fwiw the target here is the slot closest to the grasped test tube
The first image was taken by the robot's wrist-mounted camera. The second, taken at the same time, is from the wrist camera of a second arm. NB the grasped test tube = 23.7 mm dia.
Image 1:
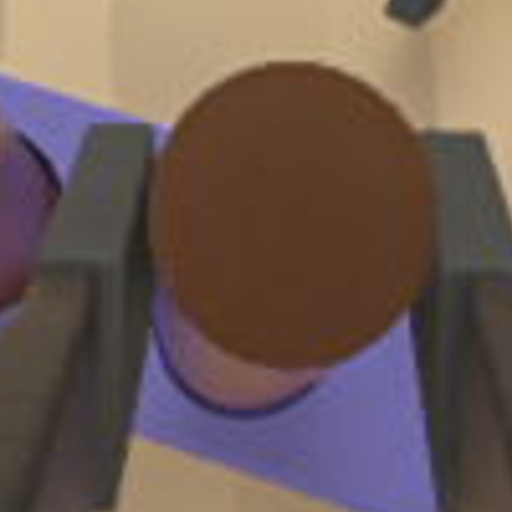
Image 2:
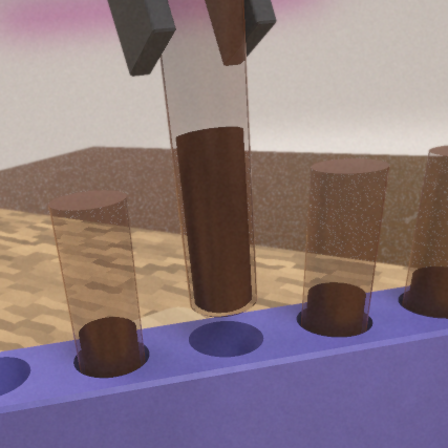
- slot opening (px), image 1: (247,312)
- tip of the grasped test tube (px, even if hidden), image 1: (245,310)
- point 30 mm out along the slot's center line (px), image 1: (243,289)
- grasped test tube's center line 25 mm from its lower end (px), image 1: (253,293)
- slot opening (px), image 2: (225,337)
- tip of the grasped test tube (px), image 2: (223,303)
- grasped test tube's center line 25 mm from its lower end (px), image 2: (217,234)
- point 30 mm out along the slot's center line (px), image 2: (224,259)
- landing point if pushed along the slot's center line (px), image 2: (224,337)
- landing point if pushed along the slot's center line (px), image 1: (247,319)
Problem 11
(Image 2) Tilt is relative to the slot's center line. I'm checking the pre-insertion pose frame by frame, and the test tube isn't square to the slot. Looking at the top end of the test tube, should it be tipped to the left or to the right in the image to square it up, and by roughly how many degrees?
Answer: To the right, about 3°
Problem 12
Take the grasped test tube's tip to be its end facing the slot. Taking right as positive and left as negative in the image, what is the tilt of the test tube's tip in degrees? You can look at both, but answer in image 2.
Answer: 3°
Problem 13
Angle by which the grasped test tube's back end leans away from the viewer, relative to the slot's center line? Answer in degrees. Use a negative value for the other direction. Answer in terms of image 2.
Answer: -1
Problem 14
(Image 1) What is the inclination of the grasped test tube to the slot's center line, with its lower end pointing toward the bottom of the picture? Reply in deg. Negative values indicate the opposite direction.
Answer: -1
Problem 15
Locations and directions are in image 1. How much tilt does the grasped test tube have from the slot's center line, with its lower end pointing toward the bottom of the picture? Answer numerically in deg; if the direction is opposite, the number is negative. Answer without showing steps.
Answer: -1
